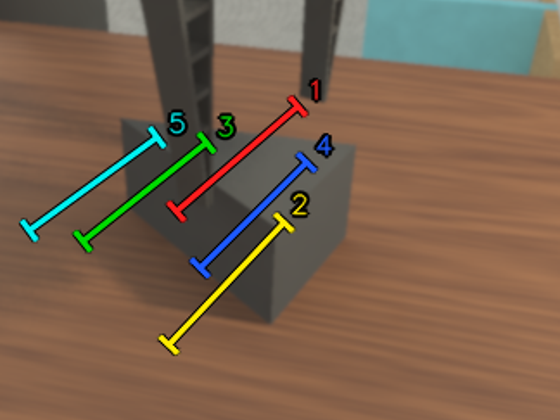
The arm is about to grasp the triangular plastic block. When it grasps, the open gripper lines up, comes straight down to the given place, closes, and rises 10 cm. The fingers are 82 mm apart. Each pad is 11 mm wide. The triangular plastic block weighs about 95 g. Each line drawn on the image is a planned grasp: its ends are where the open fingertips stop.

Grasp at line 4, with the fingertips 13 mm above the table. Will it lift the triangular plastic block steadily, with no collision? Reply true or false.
true
